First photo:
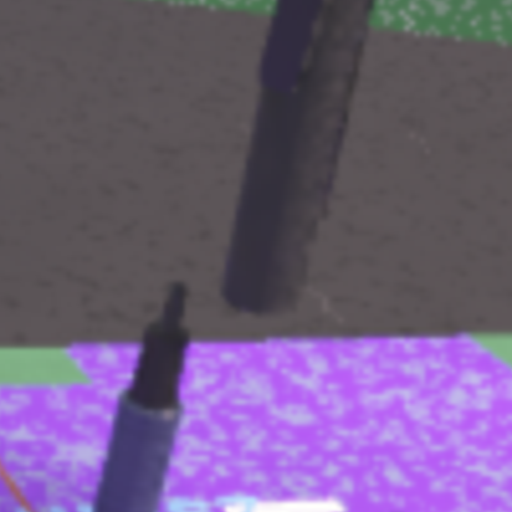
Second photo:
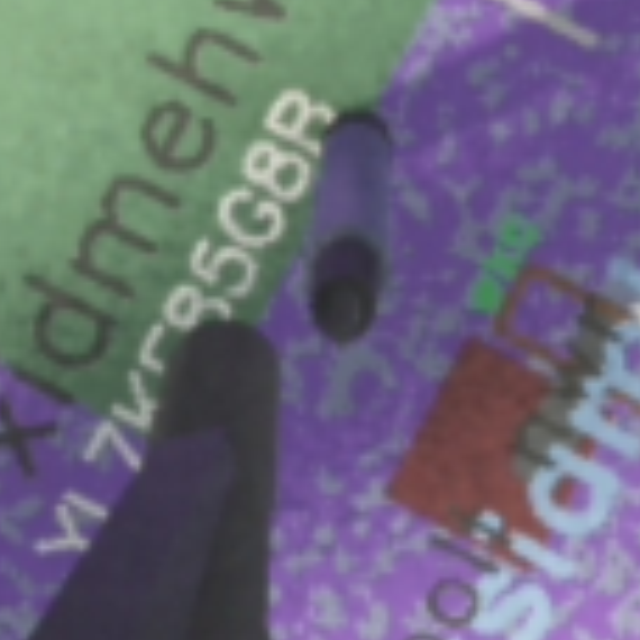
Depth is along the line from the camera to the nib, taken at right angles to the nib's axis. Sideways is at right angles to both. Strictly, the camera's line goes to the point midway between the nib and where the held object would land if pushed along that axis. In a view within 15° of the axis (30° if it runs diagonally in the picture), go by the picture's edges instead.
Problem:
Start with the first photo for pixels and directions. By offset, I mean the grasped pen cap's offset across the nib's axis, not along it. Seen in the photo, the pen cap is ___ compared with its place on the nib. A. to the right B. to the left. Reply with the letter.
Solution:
A

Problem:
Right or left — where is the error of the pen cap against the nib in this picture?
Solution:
Right

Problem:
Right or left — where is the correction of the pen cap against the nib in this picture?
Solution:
Left

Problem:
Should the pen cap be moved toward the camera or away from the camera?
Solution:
away from the camera

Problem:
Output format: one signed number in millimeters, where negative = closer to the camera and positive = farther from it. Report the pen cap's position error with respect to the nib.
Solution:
-2

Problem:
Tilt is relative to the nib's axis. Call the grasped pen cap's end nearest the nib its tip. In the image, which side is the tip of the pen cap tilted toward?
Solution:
Right

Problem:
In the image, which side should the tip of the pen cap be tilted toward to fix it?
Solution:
Left

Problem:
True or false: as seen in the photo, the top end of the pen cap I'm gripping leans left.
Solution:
True
